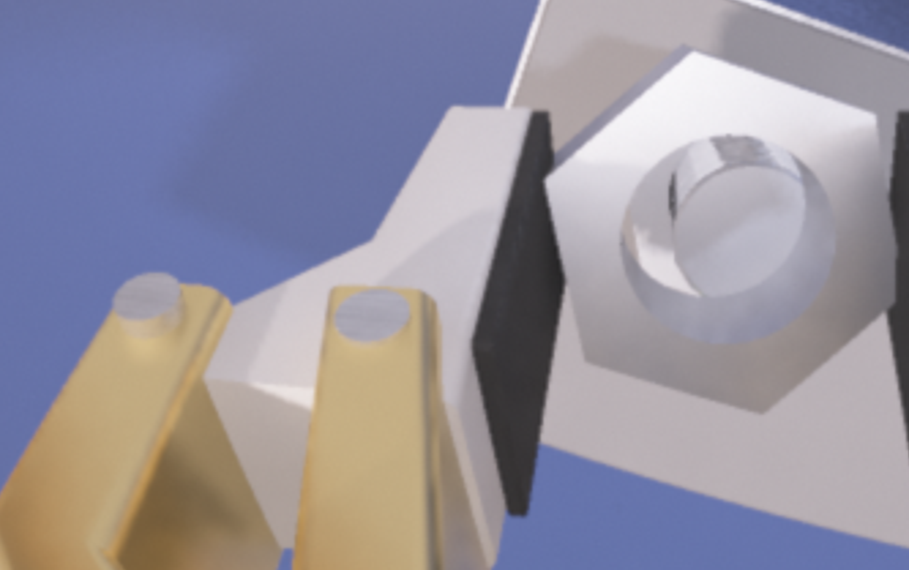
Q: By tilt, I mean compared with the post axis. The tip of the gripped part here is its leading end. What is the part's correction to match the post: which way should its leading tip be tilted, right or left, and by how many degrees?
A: Right, 4 degrees

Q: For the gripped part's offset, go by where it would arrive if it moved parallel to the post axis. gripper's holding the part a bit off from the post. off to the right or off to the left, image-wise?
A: to the left

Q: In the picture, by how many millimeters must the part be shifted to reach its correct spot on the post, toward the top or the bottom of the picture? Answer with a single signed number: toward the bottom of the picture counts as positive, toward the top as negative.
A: +5 mm

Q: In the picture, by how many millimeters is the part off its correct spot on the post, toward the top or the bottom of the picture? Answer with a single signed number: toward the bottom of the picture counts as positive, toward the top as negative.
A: -5 mm

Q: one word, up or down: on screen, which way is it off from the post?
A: up
